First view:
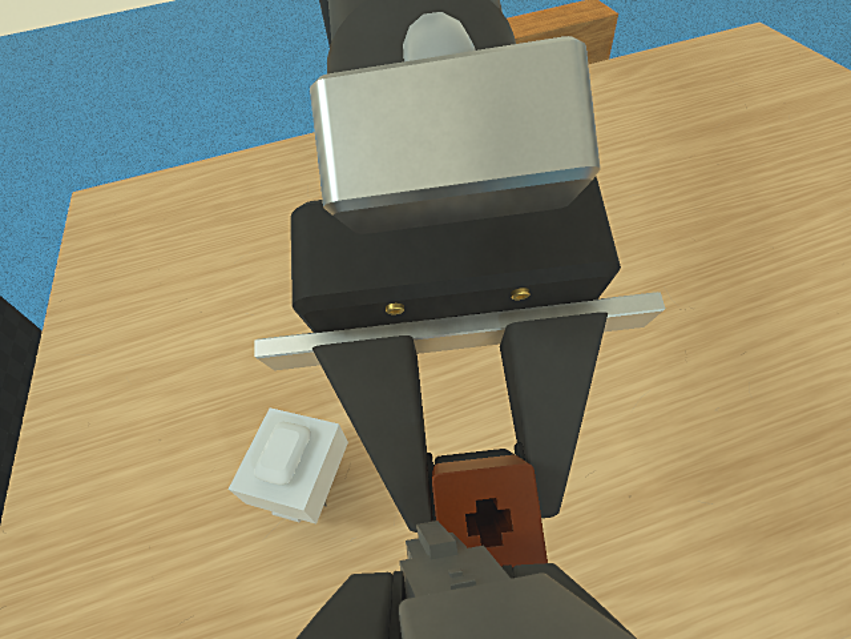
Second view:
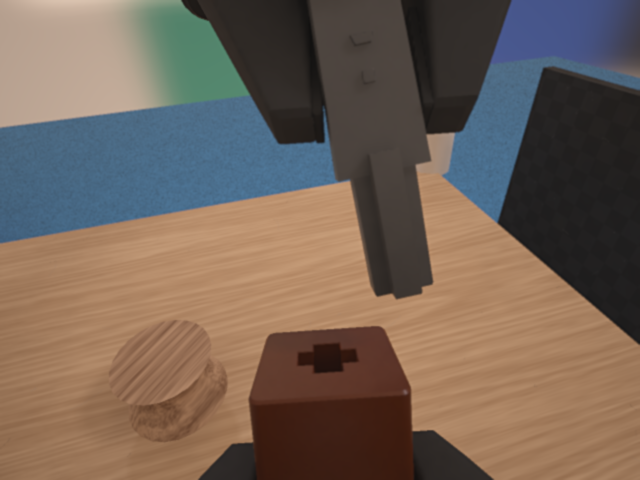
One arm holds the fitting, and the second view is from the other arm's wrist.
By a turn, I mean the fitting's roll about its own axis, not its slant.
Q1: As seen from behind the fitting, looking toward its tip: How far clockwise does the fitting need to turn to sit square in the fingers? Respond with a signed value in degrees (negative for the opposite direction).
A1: 5
